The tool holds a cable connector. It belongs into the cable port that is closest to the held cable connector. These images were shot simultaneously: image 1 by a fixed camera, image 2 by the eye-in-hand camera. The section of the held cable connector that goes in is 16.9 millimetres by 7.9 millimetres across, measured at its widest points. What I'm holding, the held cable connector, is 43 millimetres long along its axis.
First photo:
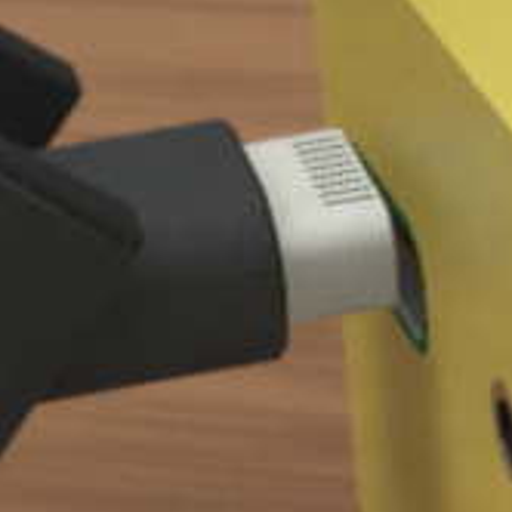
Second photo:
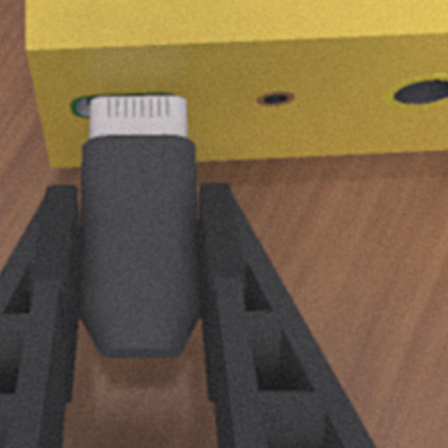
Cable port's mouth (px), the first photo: [386, 246]
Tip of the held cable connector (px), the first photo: [368, 215]
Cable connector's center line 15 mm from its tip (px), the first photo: [159, 252]
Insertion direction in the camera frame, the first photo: [0.97, -0.19, 0.16]
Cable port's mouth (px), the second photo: [124, 105]
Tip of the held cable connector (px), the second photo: [138, 104]
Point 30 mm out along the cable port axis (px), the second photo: [132, 269]
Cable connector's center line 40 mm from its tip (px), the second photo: [140, 335]
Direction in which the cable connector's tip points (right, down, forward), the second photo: [-0.01, -0.90, 0.44]
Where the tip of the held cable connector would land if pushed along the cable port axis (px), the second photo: [137, 95]
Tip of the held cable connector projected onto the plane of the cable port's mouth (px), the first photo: [392, 210]
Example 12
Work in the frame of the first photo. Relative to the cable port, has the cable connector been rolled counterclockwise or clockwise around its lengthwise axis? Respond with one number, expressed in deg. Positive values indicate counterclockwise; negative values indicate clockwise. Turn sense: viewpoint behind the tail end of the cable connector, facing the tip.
1
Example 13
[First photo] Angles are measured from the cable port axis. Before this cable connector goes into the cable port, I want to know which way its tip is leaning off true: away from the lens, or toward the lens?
Toward the lens
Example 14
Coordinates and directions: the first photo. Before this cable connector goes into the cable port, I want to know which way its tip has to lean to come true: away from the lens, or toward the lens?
Away from the lens
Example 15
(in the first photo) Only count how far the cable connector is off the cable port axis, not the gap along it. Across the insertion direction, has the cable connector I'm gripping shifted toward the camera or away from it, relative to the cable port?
It has shifted toward the camera.
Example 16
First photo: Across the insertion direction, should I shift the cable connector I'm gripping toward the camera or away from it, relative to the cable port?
I should shift it away from the camera.
